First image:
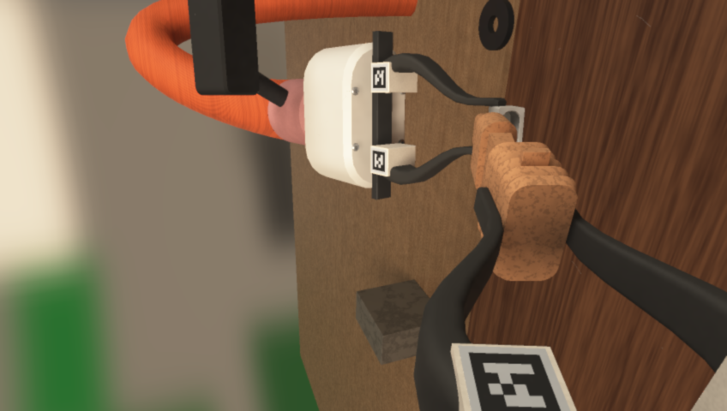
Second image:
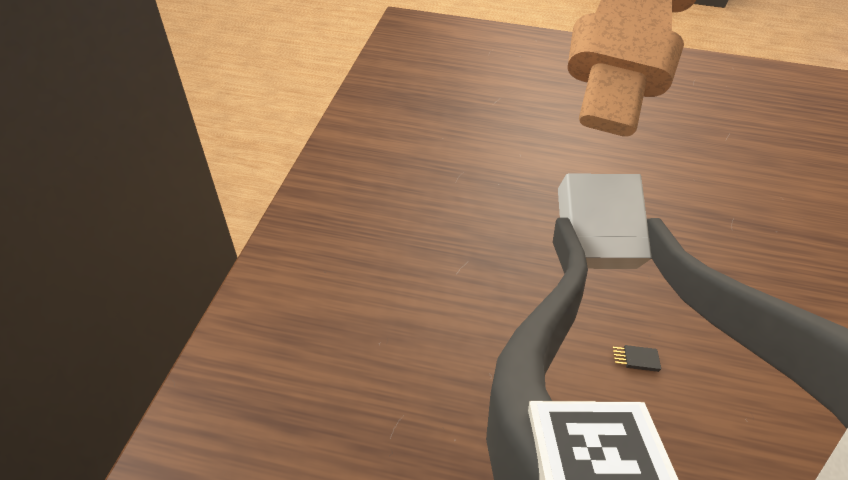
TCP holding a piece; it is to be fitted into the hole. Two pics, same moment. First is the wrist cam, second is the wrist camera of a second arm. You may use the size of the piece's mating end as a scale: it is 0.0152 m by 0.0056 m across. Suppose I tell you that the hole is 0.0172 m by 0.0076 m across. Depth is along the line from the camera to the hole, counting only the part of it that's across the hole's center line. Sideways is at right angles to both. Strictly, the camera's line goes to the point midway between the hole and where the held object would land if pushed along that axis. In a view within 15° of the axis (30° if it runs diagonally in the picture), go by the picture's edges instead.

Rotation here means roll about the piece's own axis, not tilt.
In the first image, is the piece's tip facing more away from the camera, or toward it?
Away
